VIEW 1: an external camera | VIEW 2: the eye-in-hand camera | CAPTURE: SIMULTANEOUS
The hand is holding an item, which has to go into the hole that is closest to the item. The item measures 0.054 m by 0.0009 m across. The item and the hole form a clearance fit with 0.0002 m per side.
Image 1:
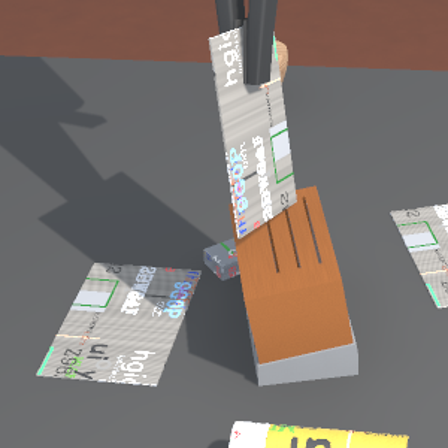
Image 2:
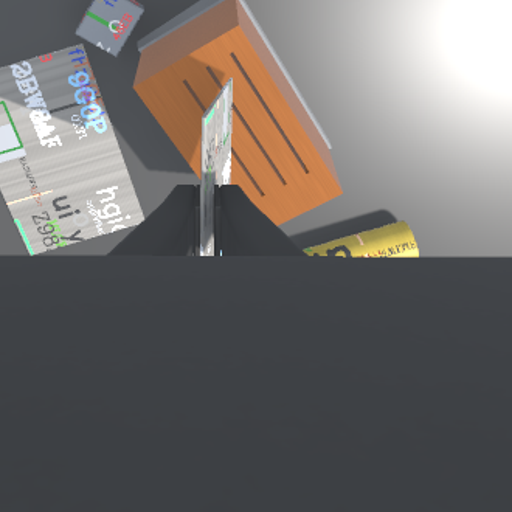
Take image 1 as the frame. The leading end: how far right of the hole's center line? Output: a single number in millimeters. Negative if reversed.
0.7
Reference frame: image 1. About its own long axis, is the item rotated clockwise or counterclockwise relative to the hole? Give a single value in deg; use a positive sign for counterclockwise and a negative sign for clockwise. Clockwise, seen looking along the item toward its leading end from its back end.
-32
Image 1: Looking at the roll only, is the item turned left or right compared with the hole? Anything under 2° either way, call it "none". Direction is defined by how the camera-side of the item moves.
Left
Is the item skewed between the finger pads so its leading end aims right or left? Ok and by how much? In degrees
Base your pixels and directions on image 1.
Right, 6°
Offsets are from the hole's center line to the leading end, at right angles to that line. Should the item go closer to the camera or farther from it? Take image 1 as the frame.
Farther
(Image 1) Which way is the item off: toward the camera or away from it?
Toward the camera, 1.2 mm.
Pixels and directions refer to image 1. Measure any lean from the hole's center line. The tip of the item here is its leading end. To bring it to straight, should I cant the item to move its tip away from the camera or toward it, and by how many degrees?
Tip away from the camera, 18°
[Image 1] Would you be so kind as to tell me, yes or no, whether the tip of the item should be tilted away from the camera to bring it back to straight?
Yes
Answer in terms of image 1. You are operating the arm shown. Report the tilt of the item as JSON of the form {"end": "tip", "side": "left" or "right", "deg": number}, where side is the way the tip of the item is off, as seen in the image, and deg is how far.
{"end": "tip", "side": "left", "deg": 4}
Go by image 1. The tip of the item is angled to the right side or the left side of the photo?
It is angled to the left side.
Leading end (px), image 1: [268, 219]
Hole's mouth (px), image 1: [271, 237]
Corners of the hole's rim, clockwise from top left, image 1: [263, 206], [265, 205], [279, 271], [276, 271]
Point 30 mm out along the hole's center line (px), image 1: [258, 182]
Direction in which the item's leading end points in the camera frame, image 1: [0.11, 0.96, 0.26]
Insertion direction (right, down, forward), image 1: [0.12, 0.83, 0.55]
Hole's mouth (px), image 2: [225, 140]
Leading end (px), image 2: [229, 156]
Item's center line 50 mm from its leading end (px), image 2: [216, 196]
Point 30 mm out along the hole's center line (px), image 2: [227, 185]
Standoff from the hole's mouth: 10.4 mm
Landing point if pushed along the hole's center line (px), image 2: [228, 142]
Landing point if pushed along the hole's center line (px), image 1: [272, 238]
